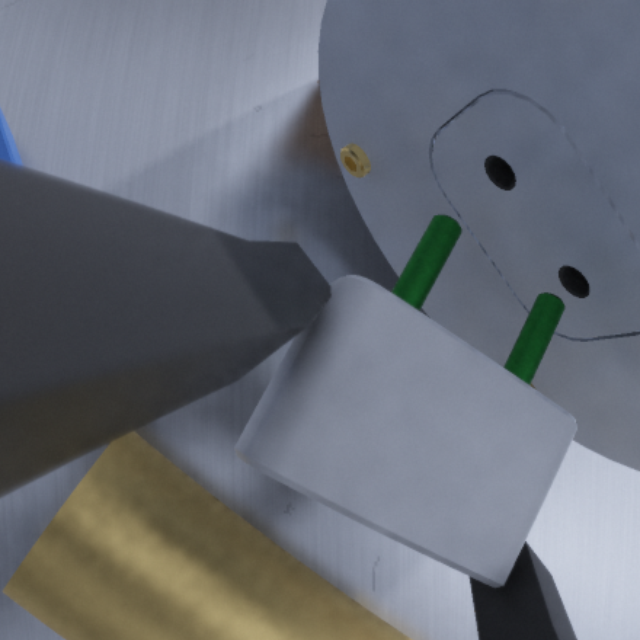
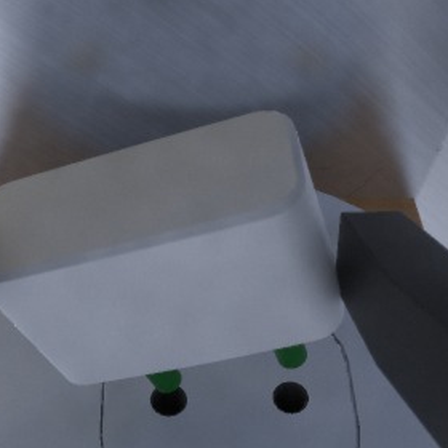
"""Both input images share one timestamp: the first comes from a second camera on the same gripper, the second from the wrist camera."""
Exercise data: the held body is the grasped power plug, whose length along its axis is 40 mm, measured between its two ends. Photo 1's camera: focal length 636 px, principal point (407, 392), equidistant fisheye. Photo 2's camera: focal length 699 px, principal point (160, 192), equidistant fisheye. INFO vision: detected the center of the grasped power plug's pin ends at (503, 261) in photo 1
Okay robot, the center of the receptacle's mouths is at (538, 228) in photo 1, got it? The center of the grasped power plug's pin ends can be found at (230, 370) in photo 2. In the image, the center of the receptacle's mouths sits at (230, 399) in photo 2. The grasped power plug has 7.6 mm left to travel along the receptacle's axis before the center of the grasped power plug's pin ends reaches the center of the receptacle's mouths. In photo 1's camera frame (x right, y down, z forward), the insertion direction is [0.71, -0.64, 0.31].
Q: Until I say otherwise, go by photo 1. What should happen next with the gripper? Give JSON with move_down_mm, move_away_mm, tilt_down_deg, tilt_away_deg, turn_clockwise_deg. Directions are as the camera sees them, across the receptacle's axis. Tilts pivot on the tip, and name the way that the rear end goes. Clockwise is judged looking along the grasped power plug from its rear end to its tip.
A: {"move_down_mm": -0.4, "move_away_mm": -1.1, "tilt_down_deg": -20, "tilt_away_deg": -5, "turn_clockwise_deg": 0}
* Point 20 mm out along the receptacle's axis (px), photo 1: (442, 310)
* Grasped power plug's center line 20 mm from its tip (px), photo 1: (439, 387)
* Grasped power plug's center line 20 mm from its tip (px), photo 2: (185, 296)
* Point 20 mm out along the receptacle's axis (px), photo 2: (242, 331)
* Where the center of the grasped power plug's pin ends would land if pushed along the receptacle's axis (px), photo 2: (226, 393)
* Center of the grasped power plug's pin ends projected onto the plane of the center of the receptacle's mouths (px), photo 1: (536, 233)

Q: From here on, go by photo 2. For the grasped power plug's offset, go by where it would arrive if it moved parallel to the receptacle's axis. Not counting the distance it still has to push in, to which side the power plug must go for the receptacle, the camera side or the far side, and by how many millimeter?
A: To the camera side, 1 mm.

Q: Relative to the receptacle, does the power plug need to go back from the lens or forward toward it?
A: Forward toward the lens, 1 mm.
